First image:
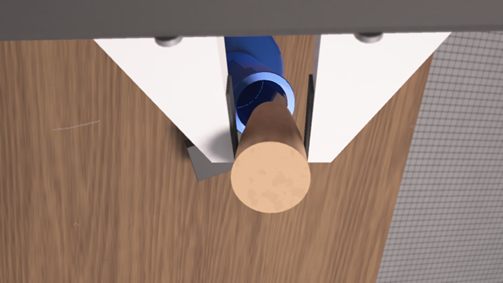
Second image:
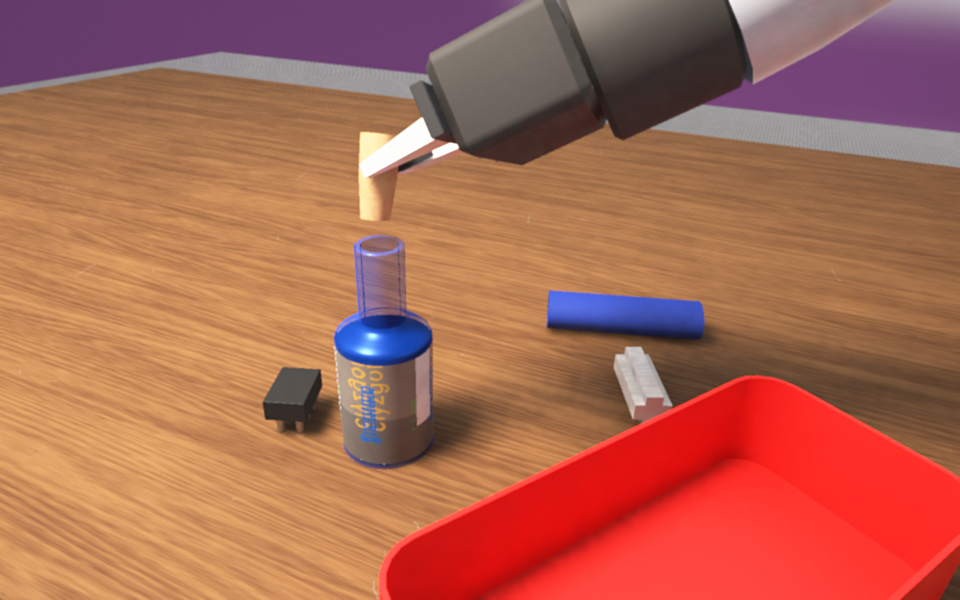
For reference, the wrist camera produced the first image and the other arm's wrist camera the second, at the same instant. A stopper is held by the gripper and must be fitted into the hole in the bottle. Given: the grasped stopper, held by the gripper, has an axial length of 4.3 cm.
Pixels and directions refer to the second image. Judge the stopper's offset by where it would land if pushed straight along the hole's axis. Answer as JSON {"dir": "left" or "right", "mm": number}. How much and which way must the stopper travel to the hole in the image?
{"dir": "right", "mm": 1.4}
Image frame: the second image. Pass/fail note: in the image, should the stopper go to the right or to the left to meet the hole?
To the right
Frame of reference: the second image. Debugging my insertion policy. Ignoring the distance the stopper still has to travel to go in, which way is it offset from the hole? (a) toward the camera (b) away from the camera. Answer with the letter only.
b
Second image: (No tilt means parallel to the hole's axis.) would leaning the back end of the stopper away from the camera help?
no
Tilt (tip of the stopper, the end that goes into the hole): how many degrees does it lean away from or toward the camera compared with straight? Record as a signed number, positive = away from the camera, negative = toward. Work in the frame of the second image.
-17°
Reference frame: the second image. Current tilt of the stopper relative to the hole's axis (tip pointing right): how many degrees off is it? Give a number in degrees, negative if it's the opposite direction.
-7
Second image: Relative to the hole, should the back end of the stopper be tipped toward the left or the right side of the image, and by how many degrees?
Toward the left side, 7 degrees
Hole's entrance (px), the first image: [262, 106]
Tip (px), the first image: [271, 122]
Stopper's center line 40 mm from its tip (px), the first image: [270, 174]
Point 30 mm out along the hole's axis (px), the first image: [289, 132]
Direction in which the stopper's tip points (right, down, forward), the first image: [0.05, -0.38, 0.92]
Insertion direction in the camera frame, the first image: [-0.26, -0.35, 0.90]
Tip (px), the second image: [375, 219]
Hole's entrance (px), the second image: [379, 244]
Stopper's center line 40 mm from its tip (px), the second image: [380, 139]
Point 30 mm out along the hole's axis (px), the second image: [376, 189]
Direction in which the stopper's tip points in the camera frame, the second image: [-0.10, 0.98, 0.19]
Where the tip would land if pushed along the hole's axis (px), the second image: [376, 243]
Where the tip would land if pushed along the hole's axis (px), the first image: [260, 111]
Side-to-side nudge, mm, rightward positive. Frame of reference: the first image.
0.7 mm
